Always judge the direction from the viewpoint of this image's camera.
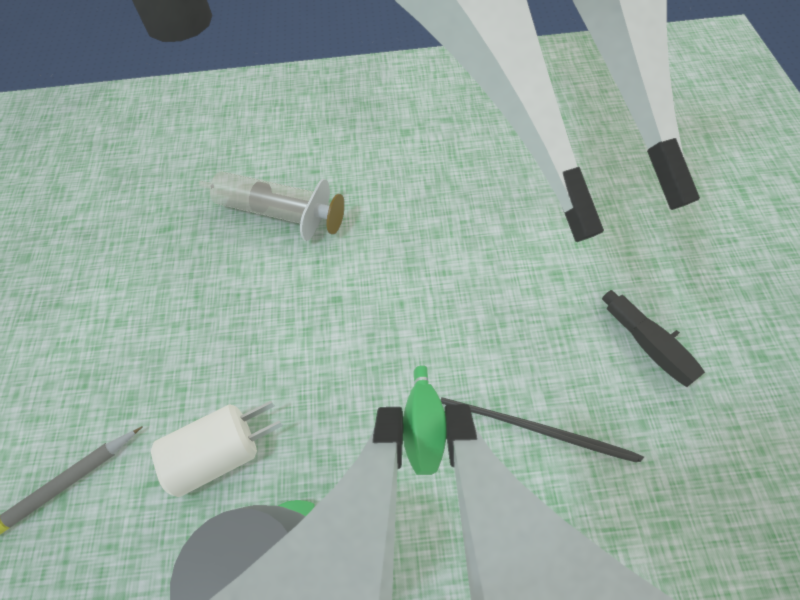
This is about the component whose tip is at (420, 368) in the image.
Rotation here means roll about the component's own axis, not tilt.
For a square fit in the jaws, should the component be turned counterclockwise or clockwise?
counterclockwise

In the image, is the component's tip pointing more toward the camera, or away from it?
away
